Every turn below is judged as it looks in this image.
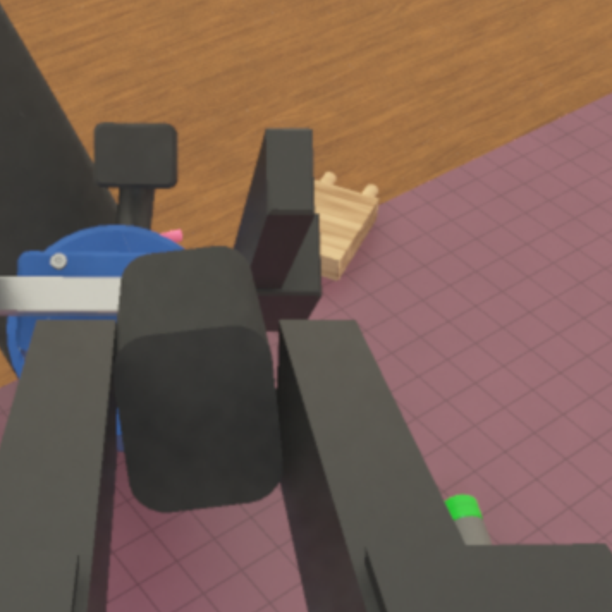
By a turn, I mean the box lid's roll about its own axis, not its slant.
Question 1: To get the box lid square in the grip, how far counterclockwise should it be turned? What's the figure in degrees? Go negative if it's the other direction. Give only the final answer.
-7
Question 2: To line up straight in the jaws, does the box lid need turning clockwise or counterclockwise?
Clockwise
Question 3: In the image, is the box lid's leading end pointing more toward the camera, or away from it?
Away
